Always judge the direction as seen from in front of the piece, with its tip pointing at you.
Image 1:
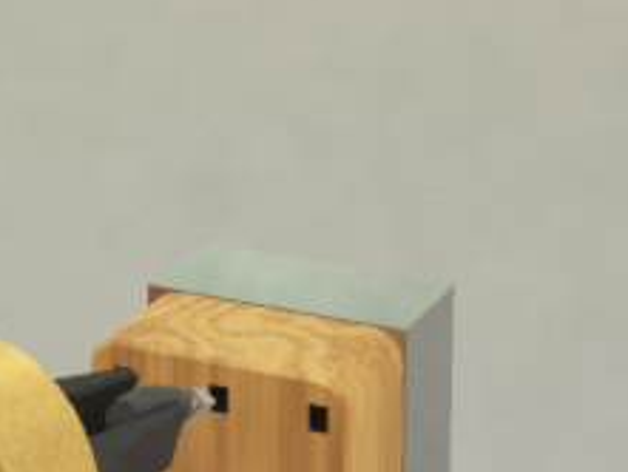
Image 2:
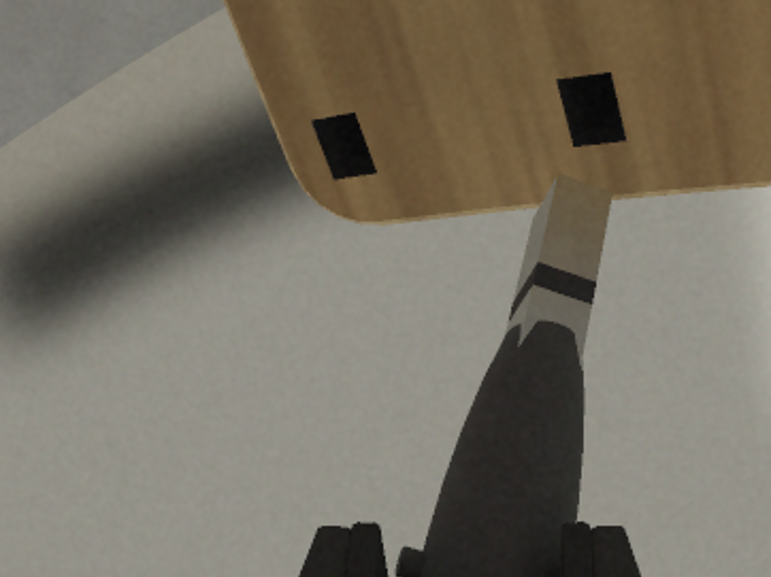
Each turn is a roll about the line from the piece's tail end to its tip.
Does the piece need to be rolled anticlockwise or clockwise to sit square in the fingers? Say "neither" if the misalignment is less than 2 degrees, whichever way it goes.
Clockwise

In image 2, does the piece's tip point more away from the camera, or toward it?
Away
